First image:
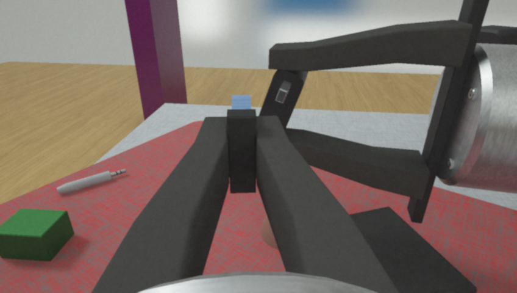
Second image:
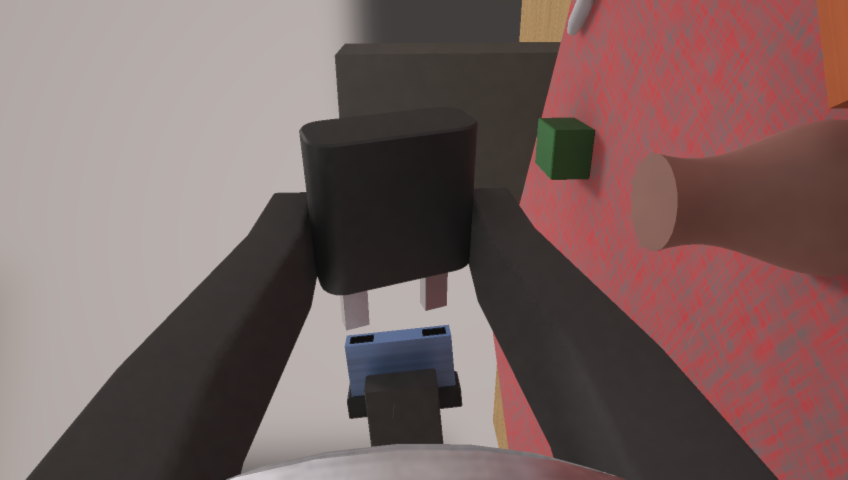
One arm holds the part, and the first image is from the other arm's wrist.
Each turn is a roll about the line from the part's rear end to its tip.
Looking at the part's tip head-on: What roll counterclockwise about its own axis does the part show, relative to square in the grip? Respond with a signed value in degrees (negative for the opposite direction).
-18.0
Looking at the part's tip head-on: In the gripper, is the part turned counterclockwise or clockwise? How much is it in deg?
Clockwise, 18.0°
